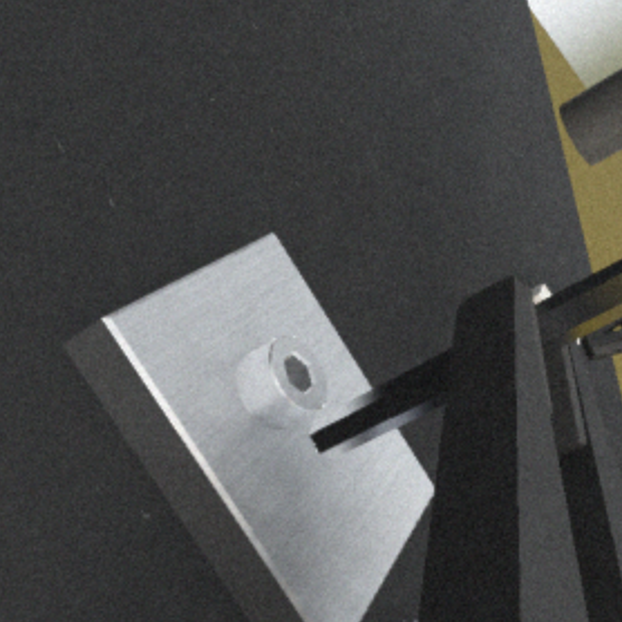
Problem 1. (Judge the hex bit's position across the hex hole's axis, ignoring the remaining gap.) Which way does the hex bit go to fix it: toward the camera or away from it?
Away from the camera, 17 mm.
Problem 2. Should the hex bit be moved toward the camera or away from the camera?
away from the camera
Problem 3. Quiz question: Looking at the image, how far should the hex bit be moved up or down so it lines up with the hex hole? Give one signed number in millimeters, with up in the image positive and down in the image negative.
+13 mm
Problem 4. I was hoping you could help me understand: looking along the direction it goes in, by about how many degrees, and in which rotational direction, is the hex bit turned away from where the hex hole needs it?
18.9° counterclockwise
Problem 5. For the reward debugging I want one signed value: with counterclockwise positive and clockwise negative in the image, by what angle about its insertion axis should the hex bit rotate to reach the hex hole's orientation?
-18.9°
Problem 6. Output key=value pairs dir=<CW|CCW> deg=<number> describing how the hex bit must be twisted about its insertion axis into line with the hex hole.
dir=CW deg=18.9
